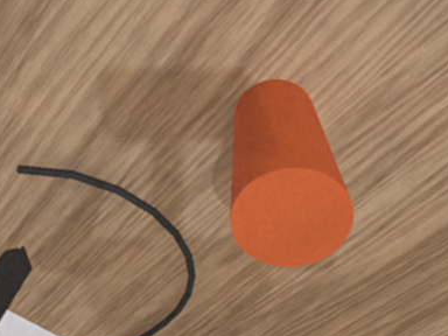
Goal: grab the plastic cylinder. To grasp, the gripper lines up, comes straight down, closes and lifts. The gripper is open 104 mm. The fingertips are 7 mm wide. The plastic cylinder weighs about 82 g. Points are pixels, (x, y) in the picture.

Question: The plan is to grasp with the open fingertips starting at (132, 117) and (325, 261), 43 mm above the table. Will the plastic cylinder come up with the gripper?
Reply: No.
